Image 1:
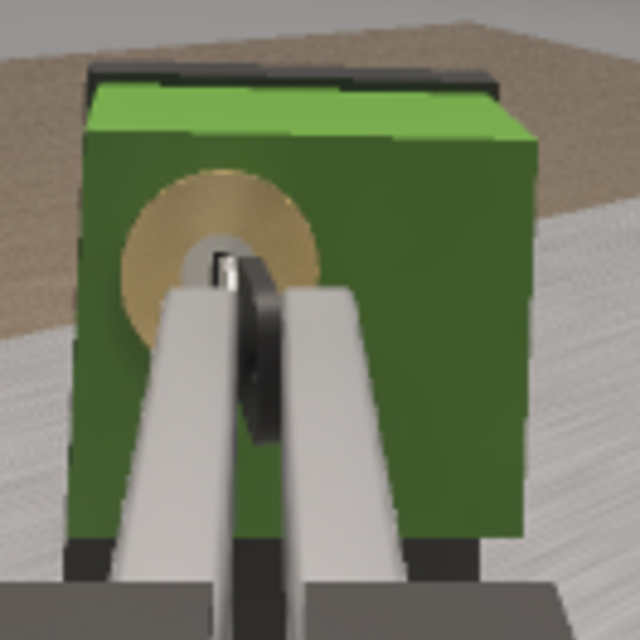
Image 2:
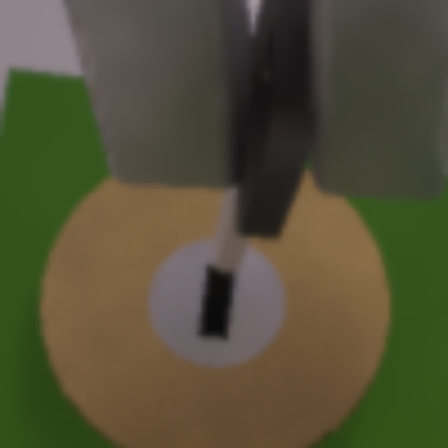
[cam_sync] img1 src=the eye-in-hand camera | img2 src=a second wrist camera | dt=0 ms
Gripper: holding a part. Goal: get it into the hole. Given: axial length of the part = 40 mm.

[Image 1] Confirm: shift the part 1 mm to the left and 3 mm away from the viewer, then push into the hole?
Not yet. Swing the part's back end 6.2 degrees to the left, pivoting on its leading end. Twist it 2.4 degrees clockwise, as seen from its back end. Then make that move, and guide it straight in.
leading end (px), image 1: [223, 266]
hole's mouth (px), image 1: [220, 273]
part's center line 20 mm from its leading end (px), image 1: [244, 316]
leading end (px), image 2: [224, 250]
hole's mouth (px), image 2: [217, 301]
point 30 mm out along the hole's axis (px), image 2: [225, 167]
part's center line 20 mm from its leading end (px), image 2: [257, 152]
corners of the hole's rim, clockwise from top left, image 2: [206, 264], [236, 267], [227, 340], [197, 336]
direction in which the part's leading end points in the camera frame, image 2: [-0.22, 0.40, 0.89]
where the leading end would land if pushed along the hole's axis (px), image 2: [223, 271]
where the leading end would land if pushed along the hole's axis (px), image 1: [222, 254]
